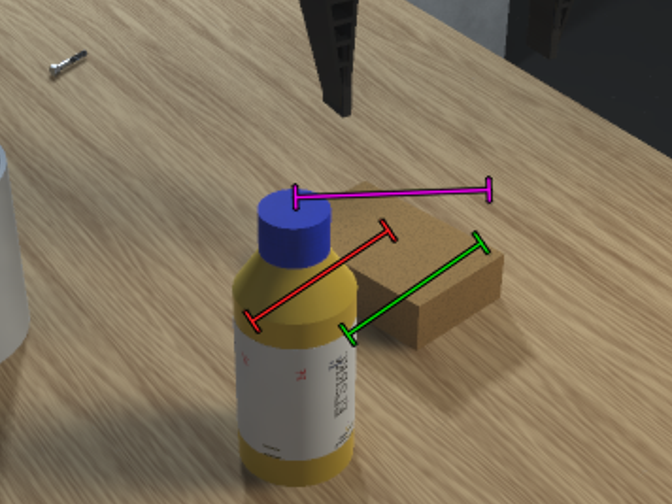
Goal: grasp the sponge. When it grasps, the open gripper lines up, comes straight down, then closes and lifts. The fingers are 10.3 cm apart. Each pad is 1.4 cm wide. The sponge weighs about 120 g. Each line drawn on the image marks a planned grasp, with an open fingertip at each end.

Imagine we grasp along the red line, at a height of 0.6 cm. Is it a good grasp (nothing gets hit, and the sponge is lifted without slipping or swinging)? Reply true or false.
false
